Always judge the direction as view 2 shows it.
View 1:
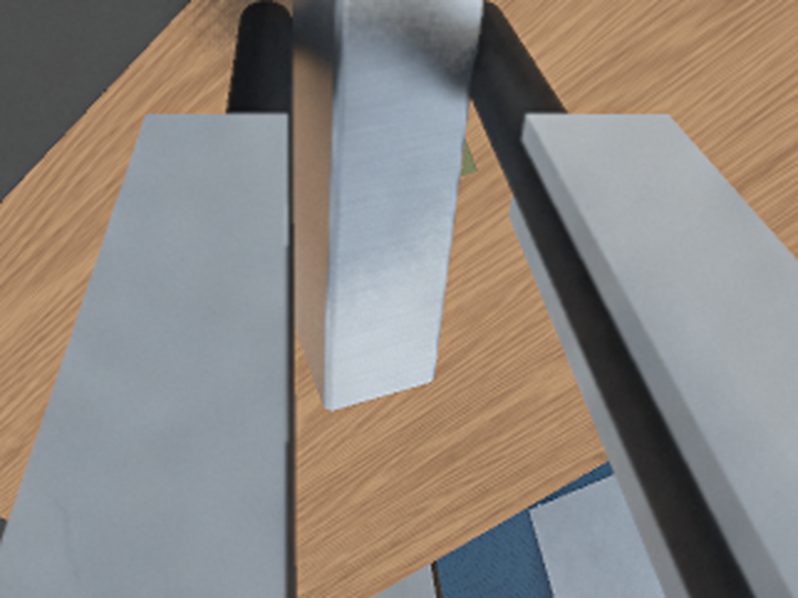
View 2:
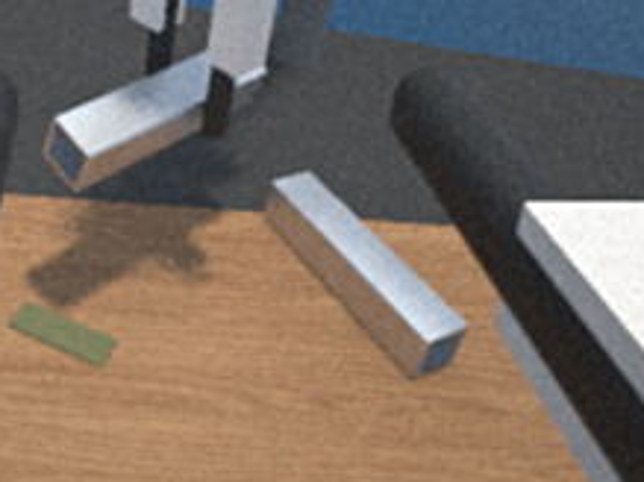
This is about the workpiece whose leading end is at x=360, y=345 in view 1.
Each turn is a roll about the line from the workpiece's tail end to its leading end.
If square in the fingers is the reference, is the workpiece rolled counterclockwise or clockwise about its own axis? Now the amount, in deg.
clockwise, 17 deg

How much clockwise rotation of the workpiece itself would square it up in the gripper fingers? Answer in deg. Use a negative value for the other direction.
-17
